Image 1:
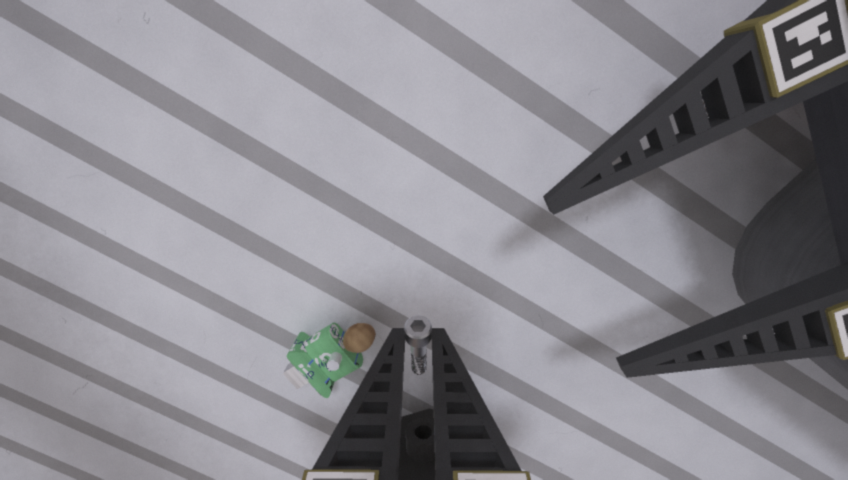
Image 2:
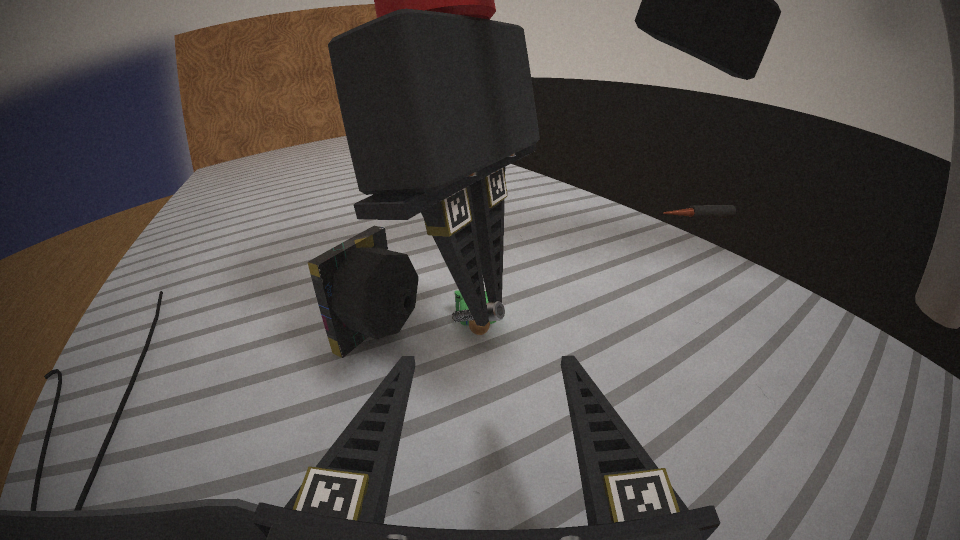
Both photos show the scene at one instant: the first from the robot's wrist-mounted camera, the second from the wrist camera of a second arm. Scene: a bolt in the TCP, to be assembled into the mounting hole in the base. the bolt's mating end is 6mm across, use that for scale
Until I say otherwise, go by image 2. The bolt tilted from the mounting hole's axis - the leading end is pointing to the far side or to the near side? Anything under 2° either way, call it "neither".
far side

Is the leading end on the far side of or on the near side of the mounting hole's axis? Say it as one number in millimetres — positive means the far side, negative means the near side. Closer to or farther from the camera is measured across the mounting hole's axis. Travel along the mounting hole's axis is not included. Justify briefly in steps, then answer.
Image 2: leading end at (455, 316), mounting hole at (408, 302)
Image 1: leading end at (419, 368), mounting hole at (423, 430)
Let g be the gap along the axis, d the offset away from image 2's camera, and s the offset downward in image 2
s ≈ 0.0 mm
In image 2 it looks 25.4 mm out along the axis: 0.82 g + 0.57 d = 25.4
In image 1 it looks -1.0 mm across the axis (right is positive): -0.74 d + 0.67 s = -1.0
Solving: g = 30.0 mm, d = 1.4 mm
Answer: 1.4
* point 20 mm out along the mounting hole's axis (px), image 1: (422, 390)
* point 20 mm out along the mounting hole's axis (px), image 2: (438, 311)
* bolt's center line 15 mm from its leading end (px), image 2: (477, 313)
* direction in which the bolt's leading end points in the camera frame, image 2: [-0.78, 0.18, 0.60]
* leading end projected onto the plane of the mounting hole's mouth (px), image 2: (410, 303)
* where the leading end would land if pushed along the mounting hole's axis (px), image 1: (420, 428)
